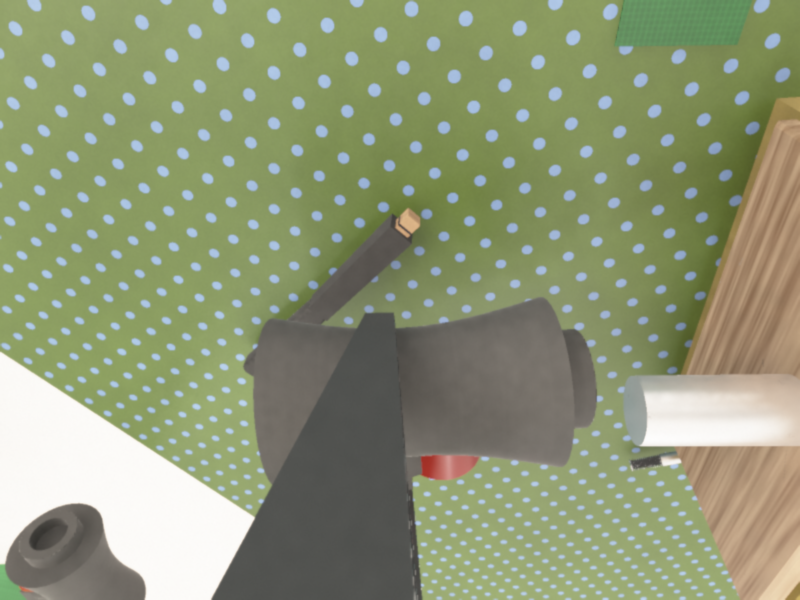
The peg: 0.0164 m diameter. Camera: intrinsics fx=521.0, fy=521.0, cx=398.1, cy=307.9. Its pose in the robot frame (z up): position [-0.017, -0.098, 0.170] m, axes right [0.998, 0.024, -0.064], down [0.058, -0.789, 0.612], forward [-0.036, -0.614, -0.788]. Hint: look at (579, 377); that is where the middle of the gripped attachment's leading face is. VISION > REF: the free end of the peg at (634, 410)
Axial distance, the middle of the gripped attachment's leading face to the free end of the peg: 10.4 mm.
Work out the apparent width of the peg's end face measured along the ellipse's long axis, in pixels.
70
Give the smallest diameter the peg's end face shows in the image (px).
23
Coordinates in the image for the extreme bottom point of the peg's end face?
(637, 445)
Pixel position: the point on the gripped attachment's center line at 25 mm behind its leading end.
(482, 385)
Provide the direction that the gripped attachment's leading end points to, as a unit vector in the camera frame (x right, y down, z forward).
[1.00, -0.08, -0.02]
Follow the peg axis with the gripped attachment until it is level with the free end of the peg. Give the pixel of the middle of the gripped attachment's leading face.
(620, 377)
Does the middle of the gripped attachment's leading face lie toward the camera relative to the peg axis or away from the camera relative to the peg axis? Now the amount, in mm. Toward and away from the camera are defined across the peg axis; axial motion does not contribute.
8.4 mm away
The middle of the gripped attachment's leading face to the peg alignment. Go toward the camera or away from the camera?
Toward
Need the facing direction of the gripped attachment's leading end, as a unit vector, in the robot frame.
[0.99, 0.10, -0.10]
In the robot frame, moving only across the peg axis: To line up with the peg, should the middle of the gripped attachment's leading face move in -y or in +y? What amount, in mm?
0.7 mm +y
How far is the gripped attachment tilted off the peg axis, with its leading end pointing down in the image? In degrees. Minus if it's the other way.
-4
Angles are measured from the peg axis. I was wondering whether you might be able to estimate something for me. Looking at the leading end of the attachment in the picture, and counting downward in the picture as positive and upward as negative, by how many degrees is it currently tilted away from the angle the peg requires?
-4°
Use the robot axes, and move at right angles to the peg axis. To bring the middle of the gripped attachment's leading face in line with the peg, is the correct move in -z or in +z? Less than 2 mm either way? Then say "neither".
+z
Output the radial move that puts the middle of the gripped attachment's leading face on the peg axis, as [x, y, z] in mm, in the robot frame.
[-0.1, 0.7, 11.7]
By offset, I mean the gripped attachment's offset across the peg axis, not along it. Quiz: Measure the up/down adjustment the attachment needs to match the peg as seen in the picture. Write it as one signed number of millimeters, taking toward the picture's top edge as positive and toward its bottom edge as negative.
-8.1 mm
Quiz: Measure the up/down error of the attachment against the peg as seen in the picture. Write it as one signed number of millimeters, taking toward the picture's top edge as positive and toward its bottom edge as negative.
+8.1 mm
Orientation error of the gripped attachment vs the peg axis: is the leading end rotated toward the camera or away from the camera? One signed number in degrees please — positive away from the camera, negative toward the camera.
4
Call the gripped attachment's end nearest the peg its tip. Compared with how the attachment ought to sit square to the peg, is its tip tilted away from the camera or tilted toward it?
Away from the camera
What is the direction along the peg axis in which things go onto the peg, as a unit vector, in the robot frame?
[0.99, 0.11, 0.00]
